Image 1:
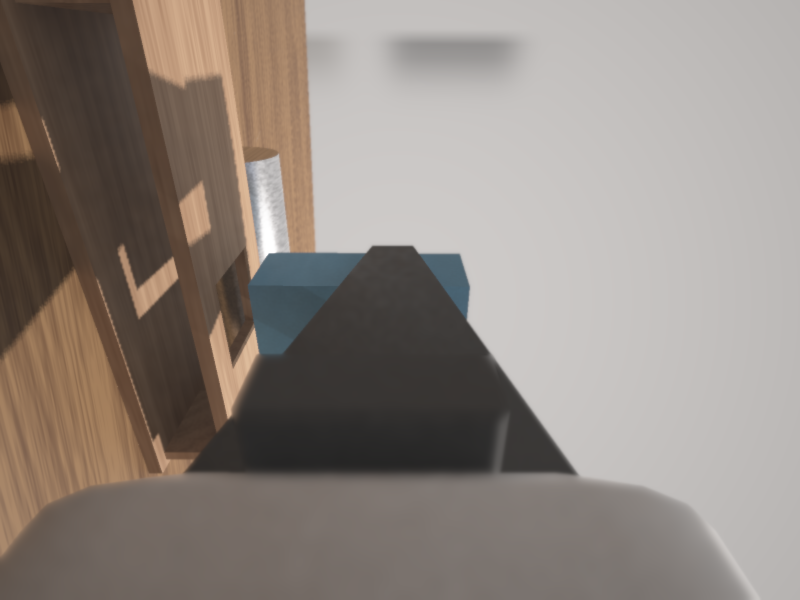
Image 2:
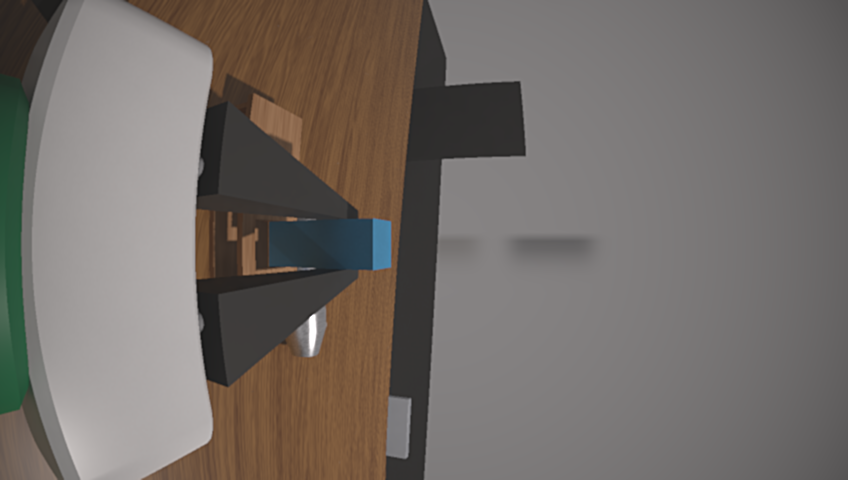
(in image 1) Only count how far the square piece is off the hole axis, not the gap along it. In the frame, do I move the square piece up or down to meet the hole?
down
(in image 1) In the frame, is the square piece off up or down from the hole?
up
